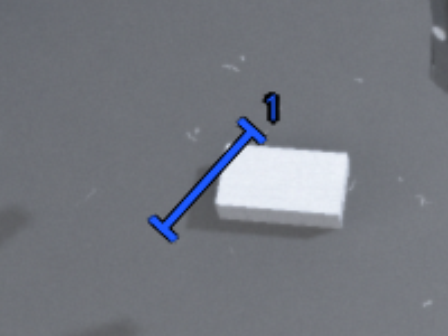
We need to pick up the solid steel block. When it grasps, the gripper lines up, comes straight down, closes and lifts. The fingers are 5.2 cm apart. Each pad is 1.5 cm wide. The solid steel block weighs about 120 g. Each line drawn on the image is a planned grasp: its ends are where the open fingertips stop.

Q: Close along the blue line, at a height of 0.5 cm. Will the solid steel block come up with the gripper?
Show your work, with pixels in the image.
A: Open fingertips: [163, 228] and [251, 130]
Way in: clear.
The fingers overlap it by 0.8 cm from their tips.
They meet a corner or a slope.
That's too steep for friction to hold.
Answer: No.
